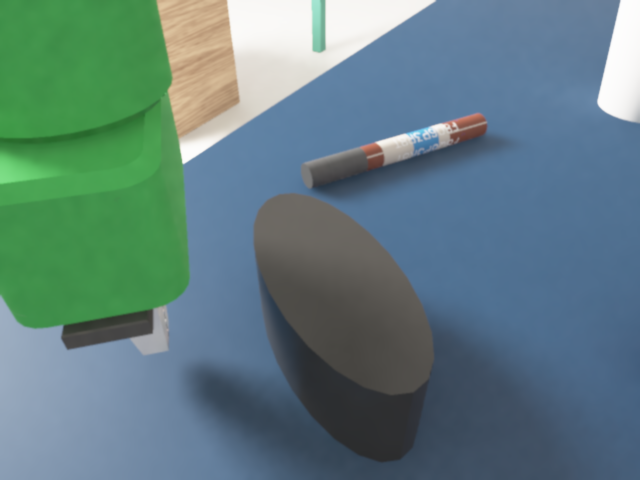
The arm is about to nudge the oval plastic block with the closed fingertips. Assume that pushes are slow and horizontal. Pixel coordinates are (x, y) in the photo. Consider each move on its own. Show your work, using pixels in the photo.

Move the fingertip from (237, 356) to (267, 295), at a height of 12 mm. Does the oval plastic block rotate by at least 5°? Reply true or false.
Center of mass: (331, 309)
Looking along the push, its line passes 32 mm left of the center of mass.
Pushing on the left turns it clockwise.
Answer: true

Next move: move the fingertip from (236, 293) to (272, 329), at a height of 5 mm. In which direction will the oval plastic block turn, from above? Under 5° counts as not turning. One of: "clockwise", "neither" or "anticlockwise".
Center of mass: (331, 309)
Looking along the push, its line passes 17 mm right of the center of mass.
The fingertip meets that side 60° from head-on, so it slides along it, and the force ends up near the center of mass.
Answer: neither

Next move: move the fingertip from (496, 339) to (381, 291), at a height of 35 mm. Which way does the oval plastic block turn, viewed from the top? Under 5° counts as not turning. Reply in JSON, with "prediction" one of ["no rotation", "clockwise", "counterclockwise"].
Center of mass: (331, 309)
Looking along the push, its line passes 8 mm right of the center of mass.
The fingertip meets that side 46° from head-on, so it slides along it, and the force ends up near the center of mass.
Answer: {"prediction": "no rotation"}
